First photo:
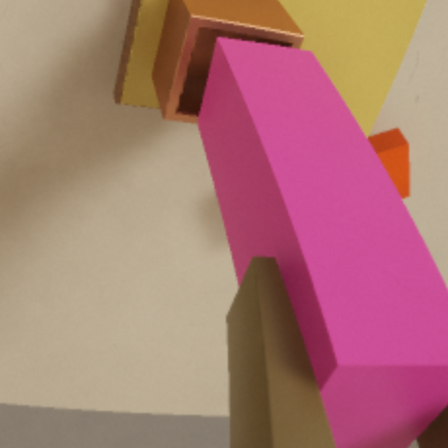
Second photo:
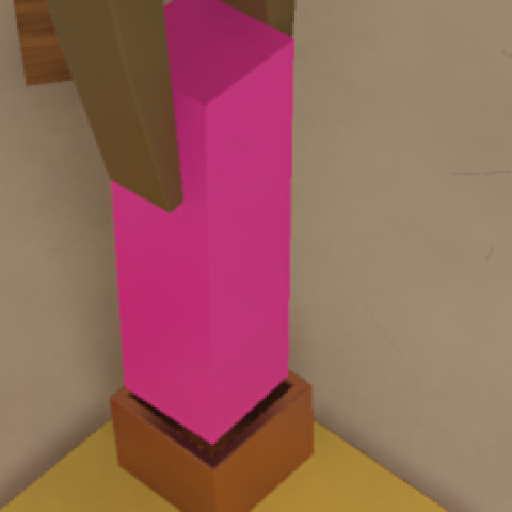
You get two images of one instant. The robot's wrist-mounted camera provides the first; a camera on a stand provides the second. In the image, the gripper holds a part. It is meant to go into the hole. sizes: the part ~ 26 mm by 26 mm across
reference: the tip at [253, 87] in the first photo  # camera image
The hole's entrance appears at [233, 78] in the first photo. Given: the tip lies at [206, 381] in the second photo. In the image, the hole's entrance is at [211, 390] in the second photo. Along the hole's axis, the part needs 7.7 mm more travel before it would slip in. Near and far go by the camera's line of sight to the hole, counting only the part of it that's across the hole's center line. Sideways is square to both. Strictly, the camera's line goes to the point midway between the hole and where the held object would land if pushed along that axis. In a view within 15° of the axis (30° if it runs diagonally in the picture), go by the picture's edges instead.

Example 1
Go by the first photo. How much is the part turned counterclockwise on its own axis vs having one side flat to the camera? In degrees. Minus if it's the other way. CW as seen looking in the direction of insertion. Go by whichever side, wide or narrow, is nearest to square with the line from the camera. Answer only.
-36
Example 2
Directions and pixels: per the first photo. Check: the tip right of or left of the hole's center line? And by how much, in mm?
Right, 3.9 mm
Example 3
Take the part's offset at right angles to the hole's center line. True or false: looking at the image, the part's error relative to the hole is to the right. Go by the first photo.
True
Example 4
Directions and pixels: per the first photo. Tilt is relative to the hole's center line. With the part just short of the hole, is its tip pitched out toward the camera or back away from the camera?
Back away from the camera
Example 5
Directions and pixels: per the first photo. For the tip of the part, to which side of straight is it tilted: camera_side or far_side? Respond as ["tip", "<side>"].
["tip", "far_side"]
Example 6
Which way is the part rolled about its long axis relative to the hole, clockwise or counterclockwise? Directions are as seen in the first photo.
Counterclockwise
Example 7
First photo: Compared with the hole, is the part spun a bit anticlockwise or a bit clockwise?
anticlockwise
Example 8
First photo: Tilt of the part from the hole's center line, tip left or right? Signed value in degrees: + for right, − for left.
1
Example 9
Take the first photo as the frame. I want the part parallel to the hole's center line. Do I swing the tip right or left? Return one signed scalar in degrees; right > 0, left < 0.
-1
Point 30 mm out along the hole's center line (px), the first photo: [262, 143]
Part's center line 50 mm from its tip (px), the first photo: [307, 212]
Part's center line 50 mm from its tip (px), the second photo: [203, 220]
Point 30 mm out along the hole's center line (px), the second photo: [204, 300]
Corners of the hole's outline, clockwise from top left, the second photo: [129, 394], [209, 329], [292, 385], [212, 454]
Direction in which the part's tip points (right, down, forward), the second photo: [-0.04, 0.74, 0.67]
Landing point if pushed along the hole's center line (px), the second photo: [208, 403]
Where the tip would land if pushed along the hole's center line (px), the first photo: [246, 73]
